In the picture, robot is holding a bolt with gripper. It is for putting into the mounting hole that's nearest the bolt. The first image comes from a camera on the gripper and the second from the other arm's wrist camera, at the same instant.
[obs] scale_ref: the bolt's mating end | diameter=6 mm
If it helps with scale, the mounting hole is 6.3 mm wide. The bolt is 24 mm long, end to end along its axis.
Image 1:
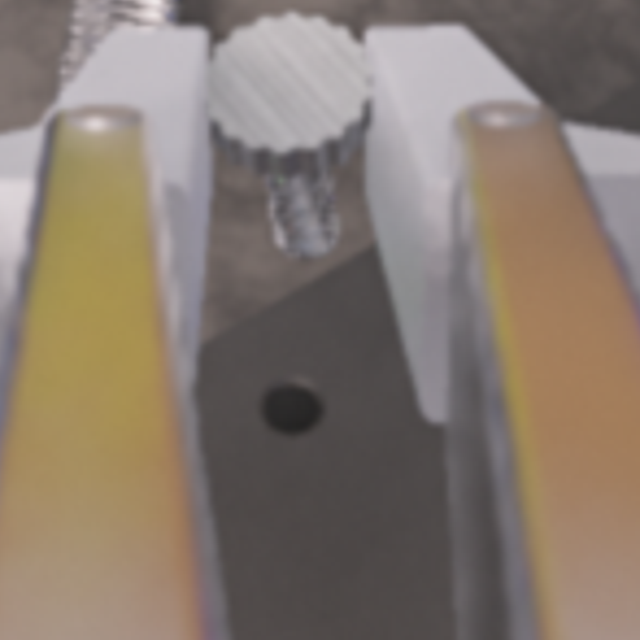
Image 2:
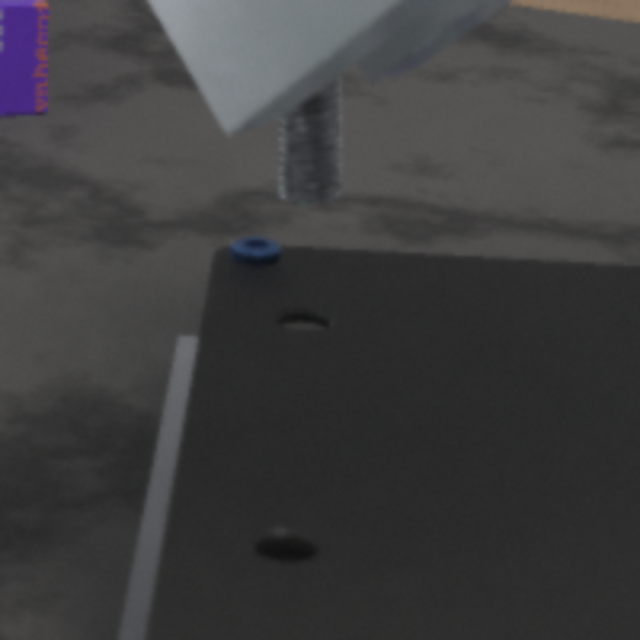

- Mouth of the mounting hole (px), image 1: [292, 406]
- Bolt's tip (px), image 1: [306, 233]
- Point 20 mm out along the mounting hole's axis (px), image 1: [295, 319]
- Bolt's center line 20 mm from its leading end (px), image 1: [290, 108]
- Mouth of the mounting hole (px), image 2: [286, 544]
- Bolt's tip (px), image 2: [310, 194]
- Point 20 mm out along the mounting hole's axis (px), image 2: [296, 359]
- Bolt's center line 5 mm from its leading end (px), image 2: [310, 145]
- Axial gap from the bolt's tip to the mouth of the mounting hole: 37 mm
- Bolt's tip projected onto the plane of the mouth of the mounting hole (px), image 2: [290, 541]
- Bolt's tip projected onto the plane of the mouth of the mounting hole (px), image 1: [300, 406]
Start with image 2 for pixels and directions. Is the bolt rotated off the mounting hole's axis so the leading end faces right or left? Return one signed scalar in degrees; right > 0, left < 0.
3.0
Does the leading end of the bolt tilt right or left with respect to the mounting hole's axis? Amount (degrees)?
Right, 3.0°
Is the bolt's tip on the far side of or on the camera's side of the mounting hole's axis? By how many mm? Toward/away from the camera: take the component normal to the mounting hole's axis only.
Far side, 1 mm
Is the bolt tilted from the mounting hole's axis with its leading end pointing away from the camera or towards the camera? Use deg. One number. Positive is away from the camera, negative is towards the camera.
4.1
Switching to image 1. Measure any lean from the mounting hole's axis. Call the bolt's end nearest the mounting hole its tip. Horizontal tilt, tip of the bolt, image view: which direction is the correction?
Left
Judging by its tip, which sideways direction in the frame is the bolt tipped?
Right
